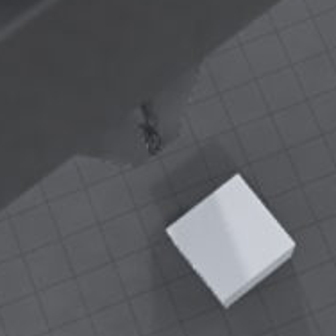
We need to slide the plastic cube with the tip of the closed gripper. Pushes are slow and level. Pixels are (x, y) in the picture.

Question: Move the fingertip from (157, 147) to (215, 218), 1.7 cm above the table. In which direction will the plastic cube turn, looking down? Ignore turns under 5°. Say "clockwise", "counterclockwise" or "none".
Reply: none
